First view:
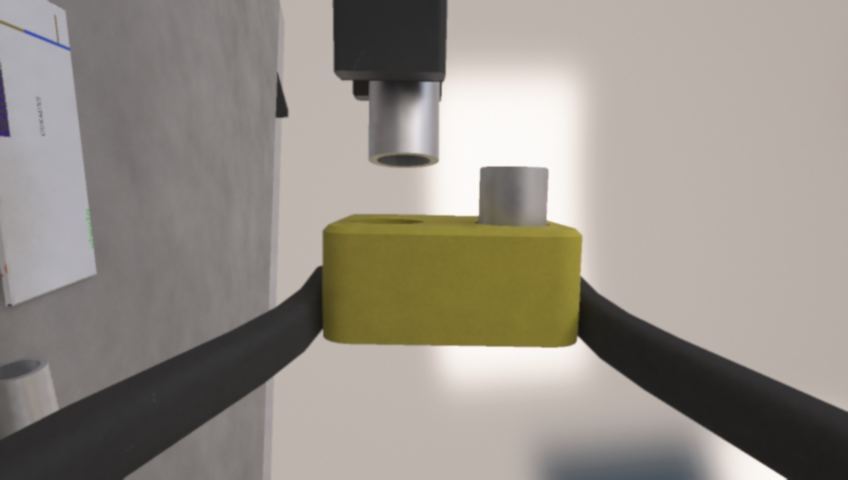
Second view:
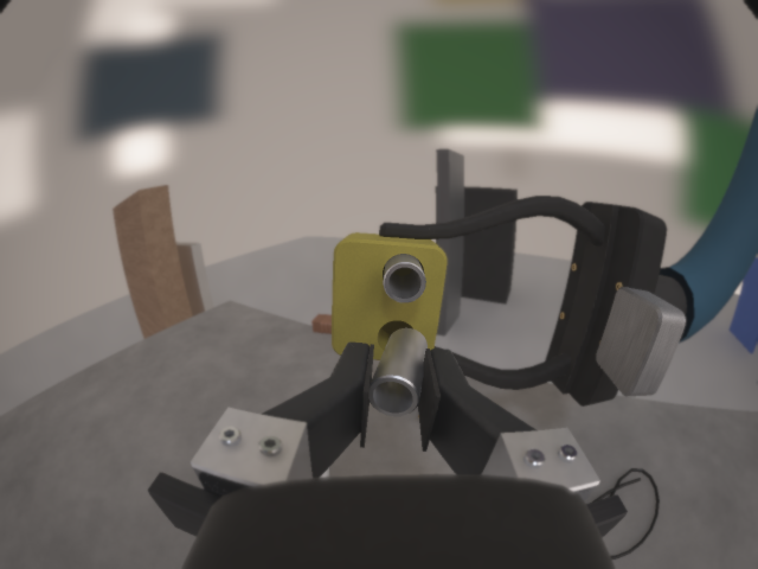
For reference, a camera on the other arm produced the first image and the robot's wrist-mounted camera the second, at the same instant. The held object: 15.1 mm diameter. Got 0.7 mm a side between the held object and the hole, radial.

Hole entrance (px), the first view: (387,221)
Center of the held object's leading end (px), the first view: (403,160)
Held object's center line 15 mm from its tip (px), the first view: (404,91)
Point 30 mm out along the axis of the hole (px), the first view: (388,82)
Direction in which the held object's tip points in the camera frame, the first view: [-0.01, 1.00, -0.06]
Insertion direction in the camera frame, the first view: [-0.02, 0.99, 0.11]
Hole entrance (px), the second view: (396,338)
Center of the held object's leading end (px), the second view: (407,346)
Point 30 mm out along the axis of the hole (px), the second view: (397,378)
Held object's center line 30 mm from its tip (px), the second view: (393,394)
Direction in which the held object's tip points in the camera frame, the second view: [0.22, -0.31, 0.93]
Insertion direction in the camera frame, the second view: [0.05, -0.31, 0.95]
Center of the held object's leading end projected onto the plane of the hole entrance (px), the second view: (406,331)
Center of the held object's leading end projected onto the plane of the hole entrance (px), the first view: (403,222)
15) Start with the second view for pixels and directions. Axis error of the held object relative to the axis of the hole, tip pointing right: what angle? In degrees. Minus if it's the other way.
10
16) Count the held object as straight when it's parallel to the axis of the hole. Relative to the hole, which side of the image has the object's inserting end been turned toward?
Right
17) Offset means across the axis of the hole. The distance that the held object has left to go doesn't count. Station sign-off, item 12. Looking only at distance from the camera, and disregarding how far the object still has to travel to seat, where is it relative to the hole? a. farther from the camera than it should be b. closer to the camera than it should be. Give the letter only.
b
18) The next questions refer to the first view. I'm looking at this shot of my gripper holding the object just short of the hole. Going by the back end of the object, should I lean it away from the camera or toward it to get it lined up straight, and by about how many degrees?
Toward the camera, 10°
